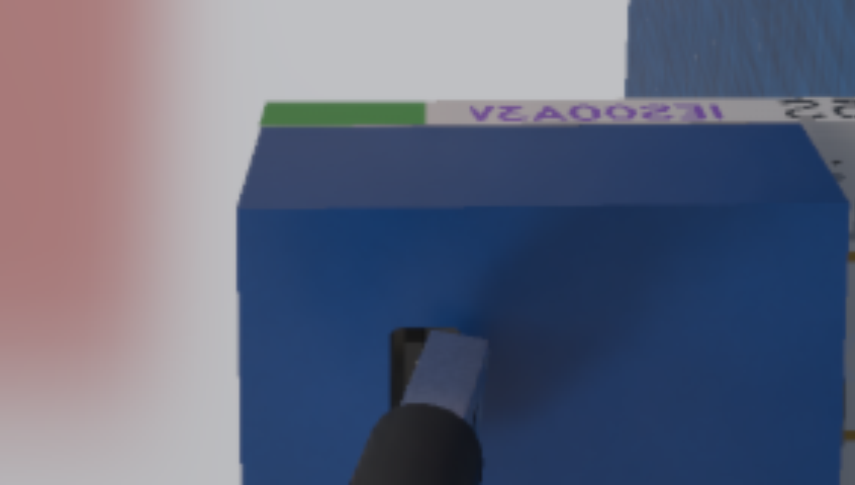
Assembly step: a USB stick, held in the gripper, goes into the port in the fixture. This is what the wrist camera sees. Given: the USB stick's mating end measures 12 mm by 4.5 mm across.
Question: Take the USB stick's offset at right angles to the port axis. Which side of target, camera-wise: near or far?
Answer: Near.

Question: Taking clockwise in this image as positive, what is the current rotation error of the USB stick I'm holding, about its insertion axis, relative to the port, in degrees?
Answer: +6°

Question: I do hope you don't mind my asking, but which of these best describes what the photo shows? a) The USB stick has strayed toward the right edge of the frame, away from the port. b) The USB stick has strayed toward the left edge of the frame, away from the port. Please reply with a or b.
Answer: a

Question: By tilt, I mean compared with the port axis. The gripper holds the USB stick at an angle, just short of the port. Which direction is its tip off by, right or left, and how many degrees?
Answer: Right, 10 degrees

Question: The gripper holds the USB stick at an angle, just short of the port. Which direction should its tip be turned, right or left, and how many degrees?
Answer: Left, 10 degrees
